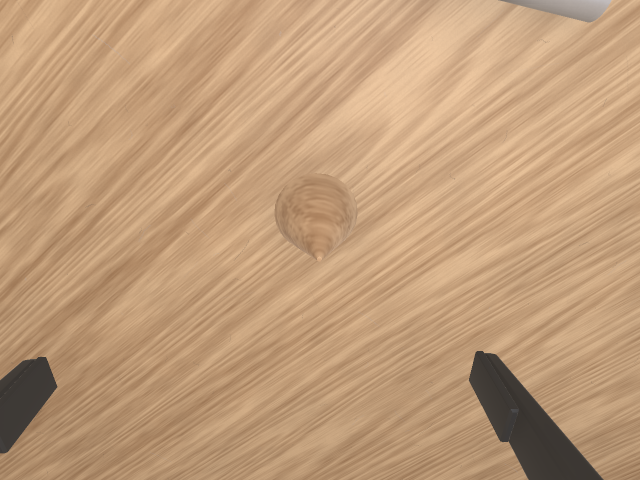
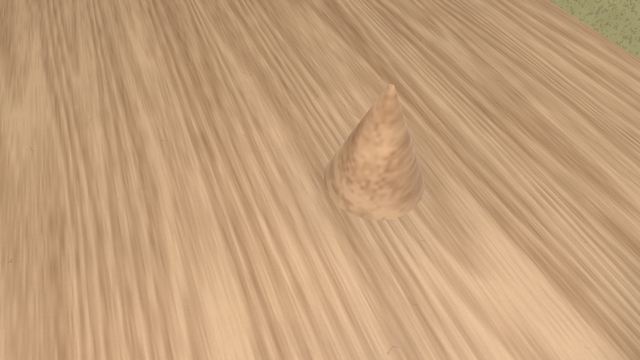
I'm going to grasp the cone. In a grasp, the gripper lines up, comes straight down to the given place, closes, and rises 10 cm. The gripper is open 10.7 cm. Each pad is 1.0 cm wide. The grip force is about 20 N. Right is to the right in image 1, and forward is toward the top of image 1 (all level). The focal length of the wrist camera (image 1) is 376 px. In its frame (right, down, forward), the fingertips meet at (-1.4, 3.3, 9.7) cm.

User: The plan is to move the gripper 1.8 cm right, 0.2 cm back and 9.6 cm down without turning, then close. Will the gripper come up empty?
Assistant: Yes
